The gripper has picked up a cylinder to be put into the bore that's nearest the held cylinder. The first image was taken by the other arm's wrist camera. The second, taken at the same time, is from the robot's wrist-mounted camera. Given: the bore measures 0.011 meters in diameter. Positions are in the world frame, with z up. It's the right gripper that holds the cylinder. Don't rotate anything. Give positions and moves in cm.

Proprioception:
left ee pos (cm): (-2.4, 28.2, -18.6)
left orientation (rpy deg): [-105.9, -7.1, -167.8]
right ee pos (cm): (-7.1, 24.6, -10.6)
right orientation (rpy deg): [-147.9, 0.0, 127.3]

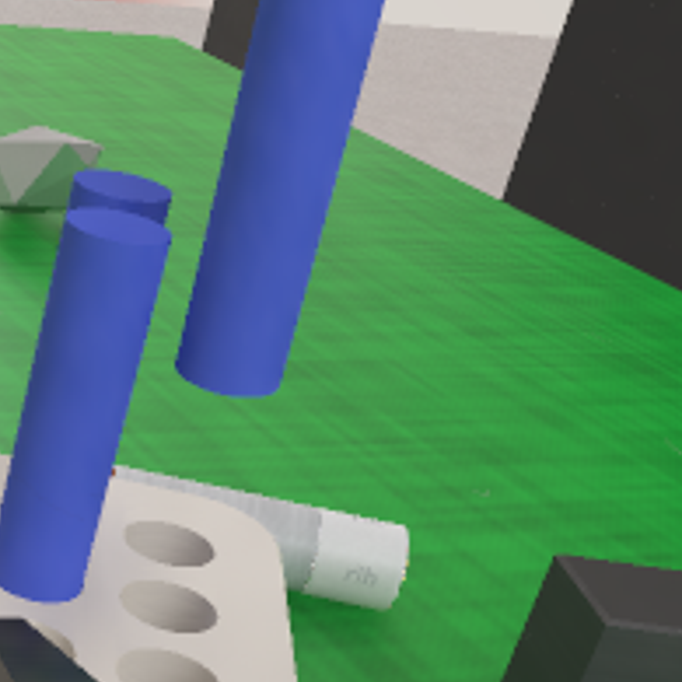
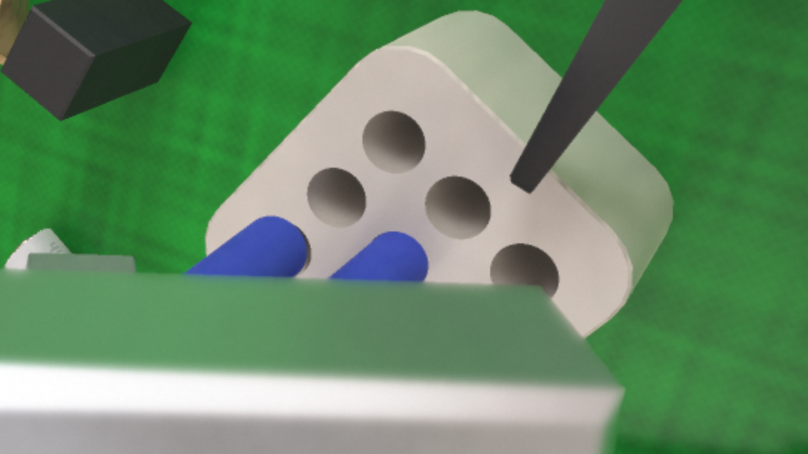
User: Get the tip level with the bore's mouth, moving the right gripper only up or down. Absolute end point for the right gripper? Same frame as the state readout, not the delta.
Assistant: (-7.1, 24.6, -13.4)
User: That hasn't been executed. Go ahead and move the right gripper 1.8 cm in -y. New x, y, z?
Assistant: (-7.1, 22.8, -10.6)
